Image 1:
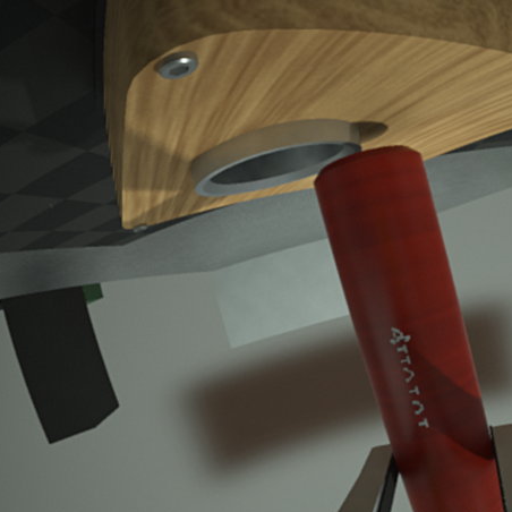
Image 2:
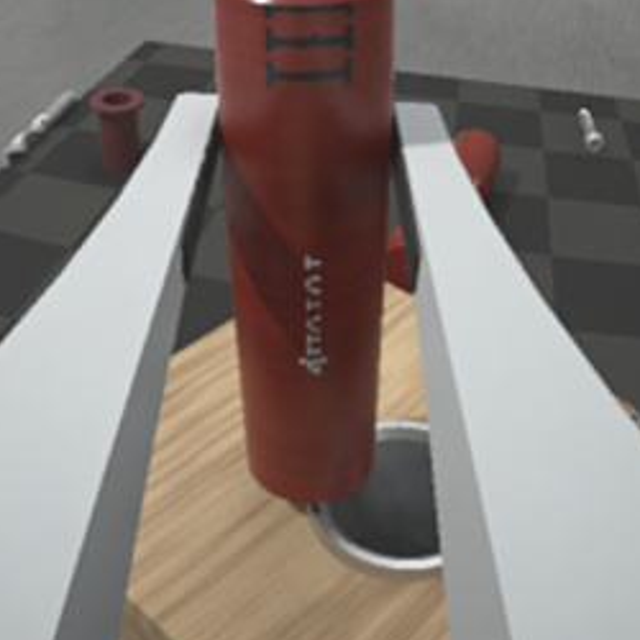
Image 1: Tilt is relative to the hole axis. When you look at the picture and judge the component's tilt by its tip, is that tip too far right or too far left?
The tip is too far left.
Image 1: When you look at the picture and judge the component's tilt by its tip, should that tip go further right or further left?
The tip should go further right.
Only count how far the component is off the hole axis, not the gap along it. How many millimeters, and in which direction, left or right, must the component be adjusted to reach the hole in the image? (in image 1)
19.0 mm, left
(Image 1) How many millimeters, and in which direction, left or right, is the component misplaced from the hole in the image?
19.0 mm, right
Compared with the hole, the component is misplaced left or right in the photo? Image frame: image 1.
Right
